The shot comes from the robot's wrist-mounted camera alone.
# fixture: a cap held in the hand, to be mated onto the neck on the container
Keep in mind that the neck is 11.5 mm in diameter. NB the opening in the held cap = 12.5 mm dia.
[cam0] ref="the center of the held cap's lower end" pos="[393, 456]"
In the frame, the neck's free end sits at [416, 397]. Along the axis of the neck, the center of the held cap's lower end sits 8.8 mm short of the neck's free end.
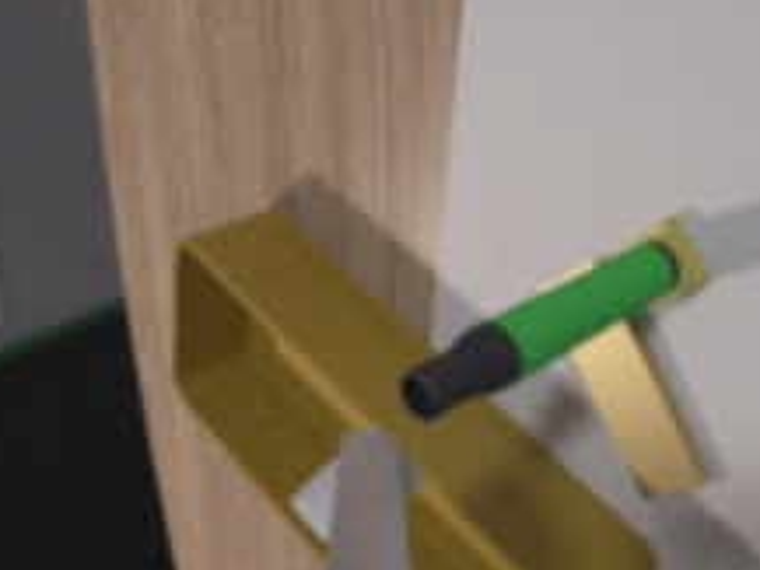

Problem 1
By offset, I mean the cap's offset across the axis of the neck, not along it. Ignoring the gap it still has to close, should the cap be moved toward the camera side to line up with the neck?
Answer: Yes
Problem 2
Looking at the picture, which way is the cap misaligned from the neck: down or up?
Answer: Down
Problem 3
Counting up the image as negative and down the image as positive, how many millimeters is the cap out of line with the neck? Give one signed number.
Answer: +8.1 mm
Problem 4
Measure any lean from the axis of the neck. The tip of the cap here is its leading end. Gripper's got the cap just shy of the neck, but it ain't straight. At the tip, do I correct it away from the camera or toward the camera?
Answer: Away
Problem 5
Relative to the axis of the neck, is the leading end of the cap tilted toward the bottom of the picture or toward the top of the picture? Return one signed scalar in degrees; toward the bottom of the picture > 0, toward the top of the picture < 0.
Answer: -14
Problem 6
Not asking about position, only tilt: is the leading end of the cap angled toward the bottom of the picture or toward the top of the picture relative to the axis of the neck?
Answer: up
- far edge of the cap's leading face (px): [381, 459]
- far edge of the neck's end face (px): [403, 405]
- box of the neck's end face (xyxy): [397, 370, 437, 422]
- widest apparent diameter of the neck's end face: 56 px
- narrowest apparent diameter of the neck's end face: 33 px
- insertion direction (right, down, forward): [0.75, -0.39, 0.54]
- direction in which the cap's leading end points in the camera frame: [0.69, -0.66, 0.30]
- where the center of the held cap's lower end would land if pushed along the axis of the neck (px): [424, 438]
